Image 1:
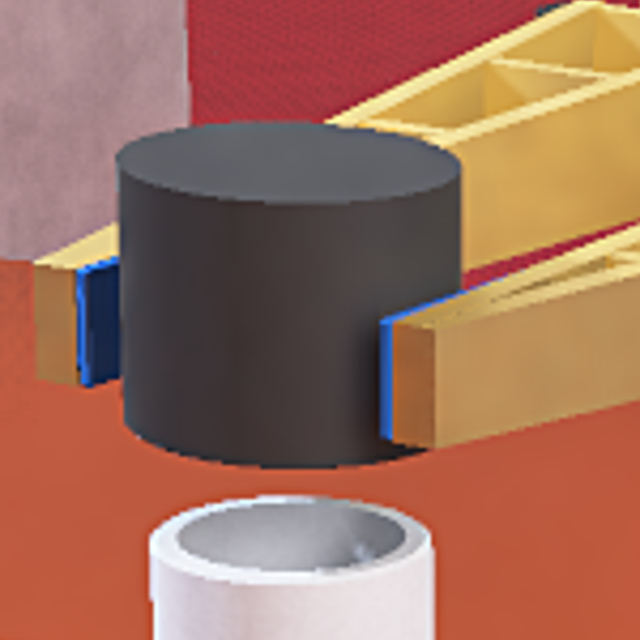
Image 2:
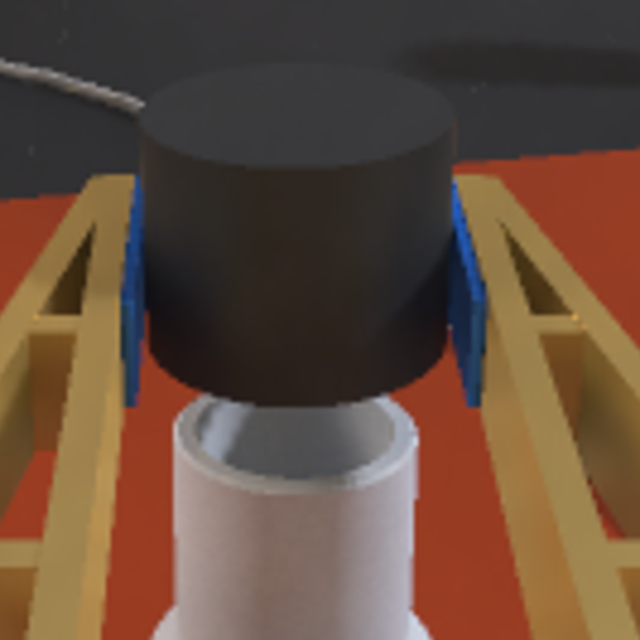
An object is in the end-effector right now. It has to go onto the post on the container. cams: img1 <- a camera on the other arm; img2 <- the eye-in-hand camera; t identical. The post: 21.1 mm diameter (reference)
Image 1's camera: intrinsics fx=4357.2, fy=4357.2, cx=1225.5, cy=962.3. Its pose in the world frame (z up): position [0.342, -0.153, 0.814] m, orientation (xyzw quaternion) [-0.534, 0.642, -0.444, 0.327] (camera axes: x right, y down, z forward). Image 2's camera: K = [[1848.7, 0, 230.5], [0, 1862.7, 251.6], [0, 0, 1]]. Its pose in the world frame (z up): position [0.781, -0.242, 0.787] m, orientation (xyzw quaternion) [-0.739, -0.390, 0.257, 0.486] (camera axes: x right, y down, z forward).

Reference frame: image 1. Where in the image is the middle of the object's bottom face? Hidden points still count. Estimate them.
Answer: (294, 420)
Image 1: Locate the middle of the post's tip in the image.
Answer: (291, 536)
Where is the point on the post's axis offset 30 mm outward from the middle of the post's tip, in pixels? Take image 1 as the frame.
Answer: (279, 146)
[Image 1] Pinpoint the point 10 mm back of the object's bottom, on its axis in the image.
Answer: (292, 292)
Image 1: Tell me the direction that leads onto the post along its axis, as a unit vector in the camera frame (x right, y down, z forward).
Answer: [-0.05, 0.92, 0.39]
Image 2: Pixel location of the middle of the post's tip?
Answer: (295, 427)
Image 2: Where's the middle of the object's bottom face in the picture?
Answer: (296, 338)
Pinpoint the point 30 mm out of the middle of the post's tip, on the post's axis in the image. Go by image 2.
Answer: (299, 94)
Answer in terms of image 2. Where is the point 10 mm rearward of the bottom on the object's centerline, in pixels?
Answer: (296, 227)
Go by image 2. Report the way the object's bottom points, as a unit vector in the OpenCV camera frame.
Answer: [0.02, 0.92, 0.40]
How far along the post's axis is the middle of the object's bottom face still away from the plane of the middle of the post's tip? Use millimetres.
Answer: 8.9 mm
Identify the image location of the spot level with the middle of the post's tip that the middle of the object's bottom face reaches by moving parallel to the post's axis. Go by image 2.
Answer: (295, 432)
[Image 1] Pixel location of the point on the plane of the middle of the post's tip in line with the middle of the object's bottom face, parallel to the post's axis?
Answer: (297, 533)
